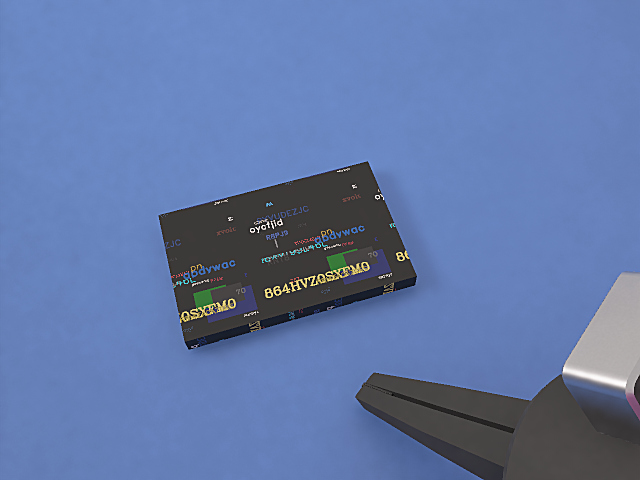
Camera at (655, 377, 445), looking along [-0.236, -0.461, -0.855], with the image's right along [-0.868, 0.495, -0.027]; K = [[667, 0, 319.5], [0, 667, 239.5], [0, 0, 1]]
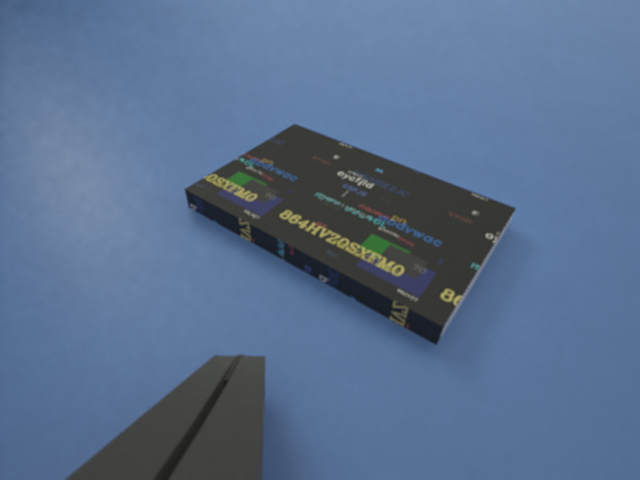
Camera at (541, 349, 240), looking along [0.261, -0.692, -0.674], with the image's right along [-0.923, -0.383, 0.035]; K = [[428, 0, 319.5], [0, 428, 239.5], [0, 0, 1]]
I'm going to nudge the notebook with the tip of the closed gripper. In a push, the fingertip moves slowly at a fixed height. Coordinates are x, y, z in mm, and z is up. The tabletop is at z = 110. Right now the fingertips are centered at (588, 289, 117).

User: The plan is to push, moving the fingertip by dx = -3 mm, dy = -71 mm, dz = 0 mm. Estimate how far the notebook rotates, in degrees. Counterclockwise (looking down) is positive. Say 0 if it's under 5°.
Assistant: 0

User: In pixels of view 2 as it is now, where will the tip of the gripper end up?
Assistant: (330, 235)

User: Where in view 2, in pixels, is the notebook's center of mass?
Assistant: (348, 207)

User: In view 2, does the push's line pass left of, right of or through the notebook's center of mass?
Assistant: Through it
